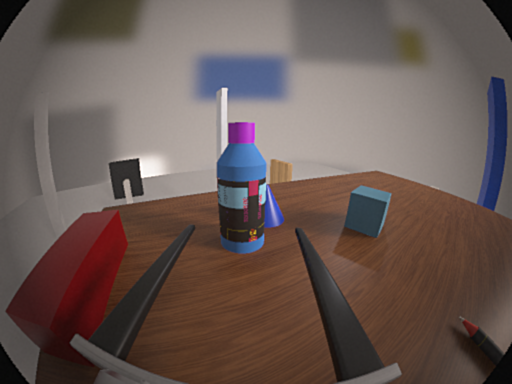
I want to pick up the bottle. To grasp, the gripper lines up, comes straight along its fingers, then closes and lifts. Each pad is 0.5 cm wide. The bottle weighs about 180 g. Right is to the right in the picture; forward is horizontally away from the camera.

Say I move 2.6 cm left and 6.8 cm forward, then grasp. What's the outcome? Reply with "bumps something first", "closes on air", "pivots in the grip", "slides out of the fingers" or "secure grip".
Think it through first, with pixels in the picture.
Open fingertips: (191, 197) and (259, 199)
Their height above the table: 5.8 cm
Way in: a finger hits the bottle at (259, 204).
Answer: bumps something first

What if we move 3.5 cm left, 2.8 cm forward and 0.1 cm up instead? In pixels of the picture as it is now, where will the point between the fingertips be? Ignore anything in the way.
(207, 211)

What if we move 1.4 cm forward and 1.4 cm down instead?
(245, 235)

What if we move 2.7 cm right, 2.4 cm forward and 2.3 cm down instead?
(274, 238)

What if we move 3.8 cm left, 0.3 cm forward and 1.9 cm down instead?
(200, 244)
